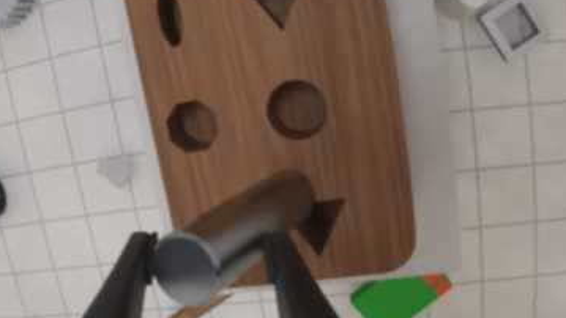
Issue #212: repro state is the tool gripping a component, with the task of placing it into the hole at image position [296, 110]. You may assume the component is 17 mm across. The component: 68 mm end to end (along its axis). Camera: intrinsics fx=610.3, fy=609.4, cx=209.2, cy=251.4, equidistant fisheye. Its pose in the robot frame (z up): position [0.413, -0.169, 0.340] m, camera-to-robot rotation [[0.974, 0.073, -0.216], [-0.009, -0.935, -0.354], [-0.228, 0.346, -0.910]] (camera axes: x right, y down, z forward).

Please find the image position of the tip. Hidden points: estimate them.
(290,195)
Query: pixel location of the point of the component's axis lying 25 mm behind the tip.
(260,216)
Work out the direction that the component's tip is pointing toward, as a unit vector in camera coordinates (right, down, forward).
[0.44, -0.32, 0.84]
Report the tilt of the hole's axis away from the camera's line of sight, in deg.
9
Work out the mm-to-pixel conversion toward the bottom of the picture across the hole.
3.2
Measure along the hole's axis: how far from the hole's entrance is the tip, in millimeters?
Unclear when looking along the axis: about 0 to 16 mm. A side view would help.
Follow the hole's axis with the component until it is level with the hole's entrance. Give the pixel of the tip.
(292,189)
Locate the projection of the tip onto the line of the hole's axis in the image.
(294,113)
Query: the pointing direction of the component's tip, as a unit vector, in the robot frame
[0.23, -0.01, -0.97]
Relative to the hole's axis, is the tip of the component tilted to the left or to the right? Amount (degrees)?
13° right
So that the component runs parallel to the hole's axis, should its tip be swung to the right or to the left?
Left
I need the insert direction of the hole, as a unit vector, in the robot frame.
[0.00, 0.00, -1.00]
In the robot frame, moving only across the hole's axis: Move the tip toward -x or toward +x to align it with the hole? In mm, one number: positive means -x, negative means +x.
-1
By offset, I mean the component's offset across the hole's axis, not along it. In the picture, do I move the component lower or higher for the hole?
Move it higher in the picture.
